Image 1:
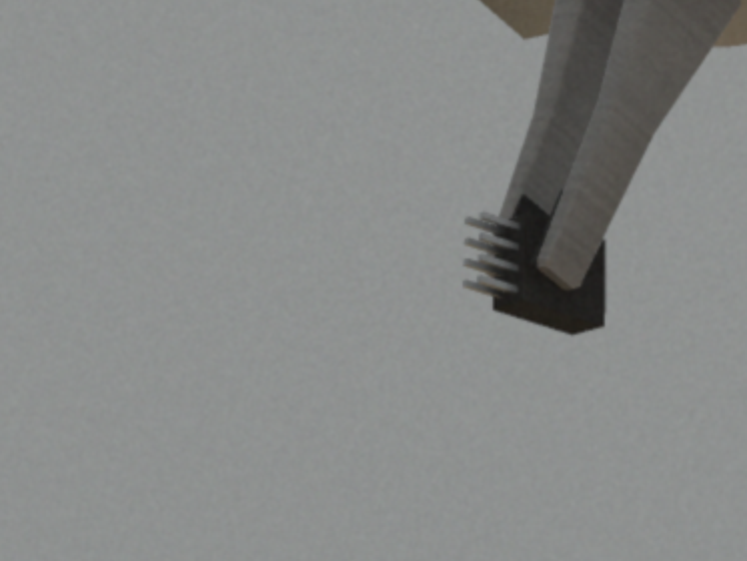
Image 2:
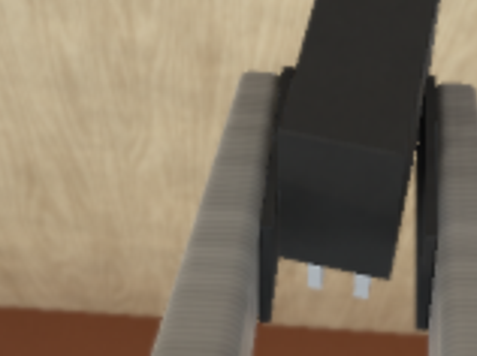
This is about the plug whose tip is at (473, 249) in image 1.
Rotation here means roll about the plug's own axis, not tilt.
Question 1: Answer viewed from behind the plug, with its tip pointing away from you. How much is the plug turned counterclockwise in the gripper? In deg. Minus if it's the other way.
-8.7
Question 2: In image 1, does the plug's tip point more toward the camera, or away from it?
Toward
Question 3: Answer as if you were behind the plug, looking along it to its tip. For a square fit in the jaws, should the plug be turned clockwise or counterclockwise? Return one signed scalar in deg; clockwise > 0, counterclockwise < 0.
-8.7
